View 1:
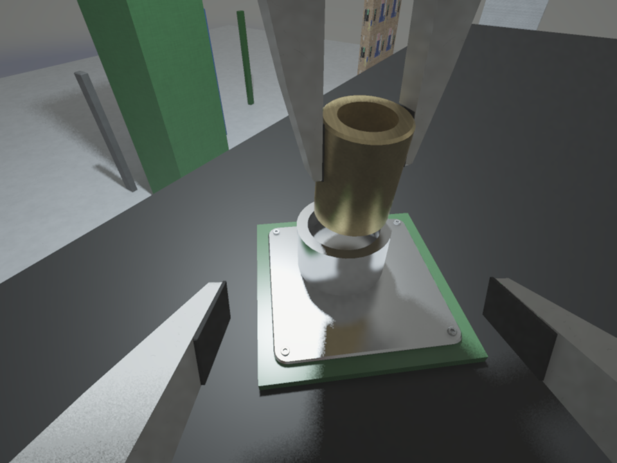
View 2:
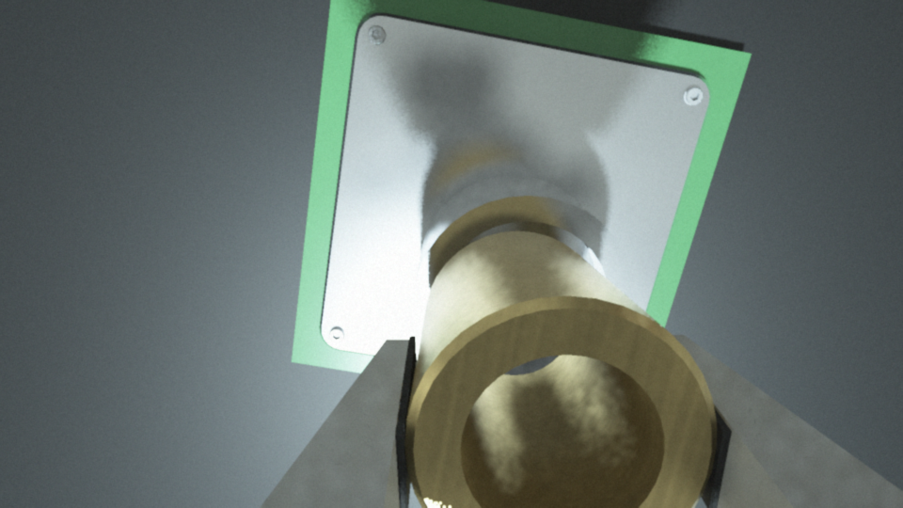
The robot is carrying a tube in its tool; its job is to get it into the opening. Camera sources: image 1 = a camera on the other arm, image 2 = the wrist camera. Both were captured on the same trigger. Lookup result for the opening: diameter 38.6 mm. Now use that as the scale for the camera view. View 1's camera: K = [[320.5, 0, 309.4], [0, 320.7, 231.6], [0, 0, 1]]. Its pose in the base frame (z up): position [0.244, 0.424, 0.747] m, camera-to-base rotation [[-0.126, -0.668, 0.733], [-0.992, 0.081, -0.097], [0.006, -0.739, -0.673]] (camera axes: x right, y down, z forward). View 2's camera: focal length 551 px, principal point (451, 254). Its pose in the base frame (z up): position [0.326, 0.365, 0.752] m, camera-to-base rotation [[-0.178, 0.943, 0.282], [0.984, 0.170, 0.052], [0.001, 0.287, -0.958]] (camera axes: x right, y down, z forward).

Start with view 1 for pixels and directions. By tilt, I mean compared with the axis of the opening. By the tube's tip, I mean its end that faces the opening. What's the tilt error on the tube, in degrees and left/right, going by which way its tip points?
2.6° left
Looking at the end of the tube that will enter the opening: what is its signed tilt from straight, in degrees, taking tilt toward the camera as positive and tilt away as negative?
-4.9°
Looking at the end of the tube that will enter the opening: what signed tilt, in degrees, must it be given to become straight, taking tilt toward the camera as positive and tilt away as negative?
4.9°
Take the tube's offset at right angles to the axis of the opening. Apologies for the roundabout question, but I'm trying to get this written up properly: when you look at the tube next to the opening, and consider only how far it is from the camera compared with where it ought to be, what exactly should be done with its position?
Move it closer to the camera
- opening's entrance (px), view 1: (343, 224)
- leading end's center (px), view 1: (350, 208)
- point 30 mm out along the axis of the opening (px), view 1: (348, 175)
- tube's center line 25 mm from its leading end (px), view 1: (358, 168)
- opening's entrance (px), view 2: (523, 304)
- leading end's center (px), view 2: (515, 320)
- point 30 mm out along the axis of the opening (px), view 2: (545, 369)
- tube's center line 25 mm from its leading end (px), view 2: (532, 367)
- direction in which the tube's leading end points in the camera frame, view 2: [0.00, -0.19, 0.98]
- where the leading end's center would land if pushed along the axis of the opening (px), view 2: (510, 303)
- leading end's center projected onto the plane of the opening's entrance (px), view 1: (349, 223)
